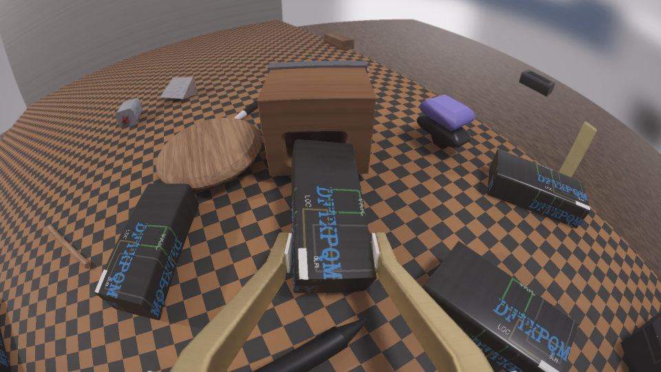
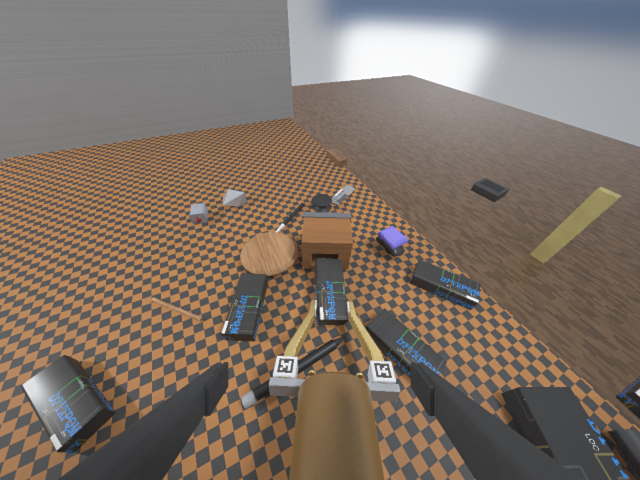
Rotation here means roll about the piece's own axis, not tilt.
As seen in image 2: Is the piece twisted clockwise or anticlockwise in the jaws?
Clockwise
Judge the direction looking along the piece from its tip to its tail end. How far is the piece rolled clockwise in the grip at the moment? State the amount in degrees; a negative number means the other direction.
-12
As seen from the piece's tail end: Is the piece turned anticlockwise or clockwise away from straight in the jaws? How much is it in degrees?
Clockwise, 12°
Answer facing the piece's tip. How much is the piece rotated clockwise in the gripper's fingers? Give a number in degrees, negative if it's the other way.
-12
